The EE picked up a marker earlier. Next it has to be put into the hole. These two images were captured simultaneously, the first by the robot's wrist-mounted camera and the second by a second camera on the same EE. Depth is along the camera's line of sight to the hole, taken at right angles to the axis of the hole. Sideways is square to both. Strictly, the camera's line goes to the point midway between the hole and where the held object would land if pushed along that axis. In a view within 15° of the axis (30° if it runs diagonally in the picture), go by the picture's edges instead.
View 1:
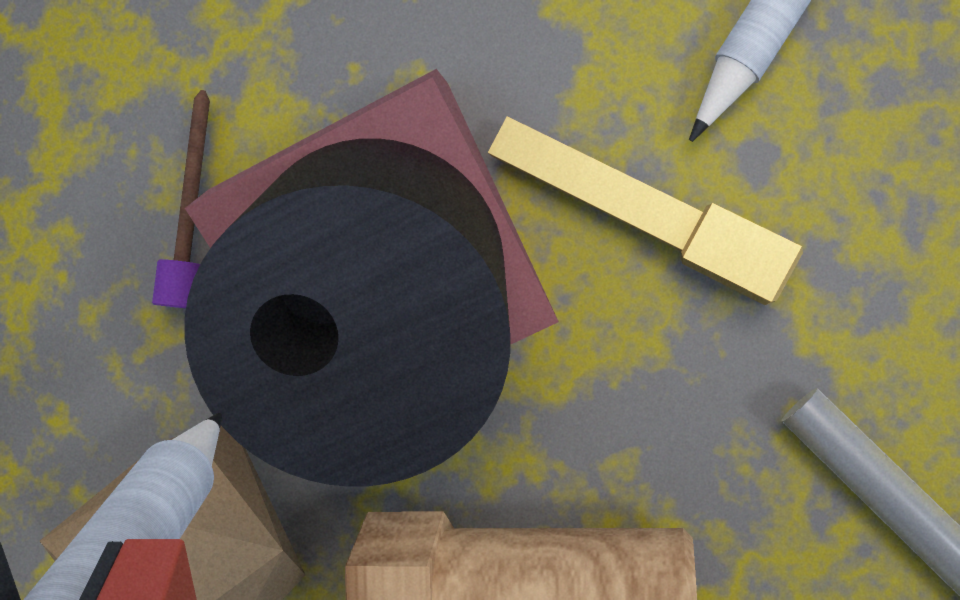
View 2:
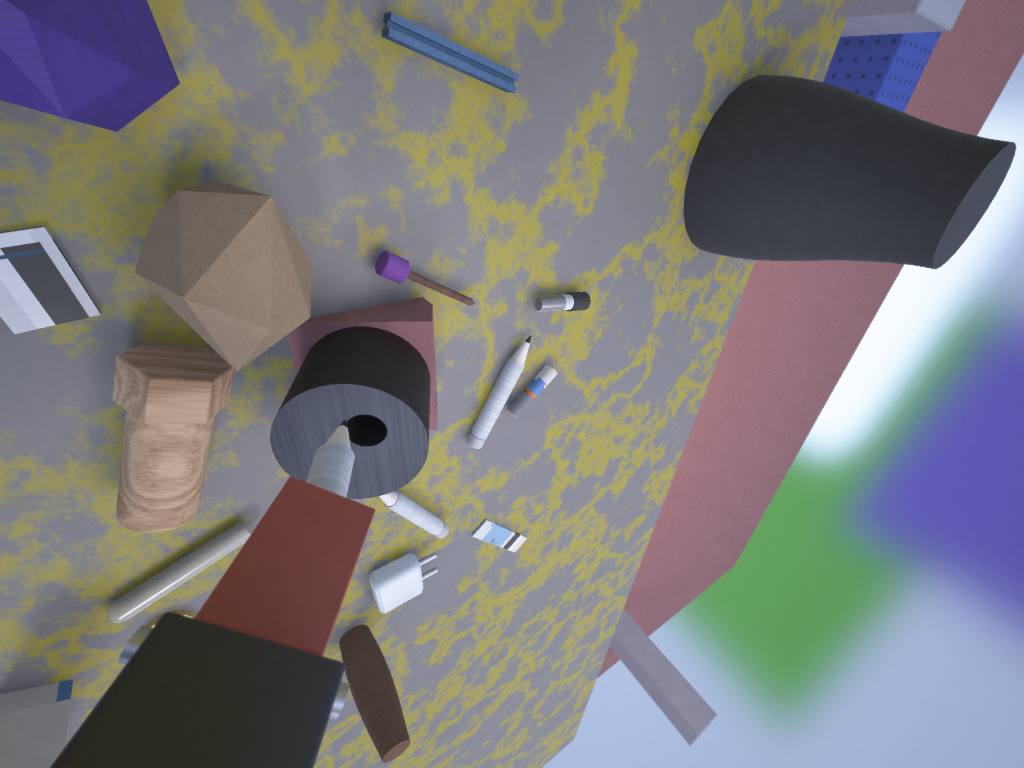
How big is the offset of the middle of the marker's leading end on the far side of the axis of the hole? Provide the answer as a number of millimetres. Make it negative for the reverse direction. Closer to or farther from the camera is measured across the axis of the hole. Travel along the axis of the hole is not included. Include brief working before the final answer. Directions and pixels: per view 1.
View 1: leading end at (219, 415), hole at (294, 335)
View 2: leading end at (344, 421), hole at (365, 430)
Let g be the gap along the axis, d the offset away from view 1's camera, and s the offset to the right in view 1
s ≈ -5.0 mm
In view 1 it looks 19.1 mm out along the axis: 0.42 g + 0.91 d + 0.03 s = 19.1
In view 2 it looks -2.1 mm out along the axis: 0.64 g - 0.51 d + 0.57 s = -2.1
Solving: g = 13.2 mm, d = 15.1 mm
=> 15.1

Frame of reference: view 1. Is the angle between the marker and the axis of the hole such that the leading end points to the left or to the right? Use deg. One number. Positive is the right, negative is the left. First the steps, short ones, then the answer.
Leading end at (219, 415)
30 mm back along its center line: (152, 506)
If it were straight, that would be at (164, 507)
The difference has a component of 10.9 px to the left
At about 6.72 px/mm, that's 10.9 / 6.72 = 1.6 mm
Its tail end leans asin(1.6 / 30) = 3° that way, so its leading end points to the right
=> 3
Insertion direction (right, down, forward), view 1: [0.00, -0.34, 0.94]
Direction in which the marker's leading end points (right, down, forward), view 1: [0.06, -0.34, 0.94]
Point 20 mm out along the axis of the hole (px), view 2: (358, 464)
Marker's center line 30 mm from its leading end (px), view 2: (329, 477)
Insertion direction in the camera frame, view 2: [-0.14, -0.55, 0.82]
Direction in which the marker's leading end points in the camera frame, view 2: [-0.17, -0.50, 0.85]
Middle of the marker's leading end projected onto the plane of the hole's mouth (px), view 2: (350, 400)
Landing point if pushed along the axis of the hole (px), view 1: (237, 384)
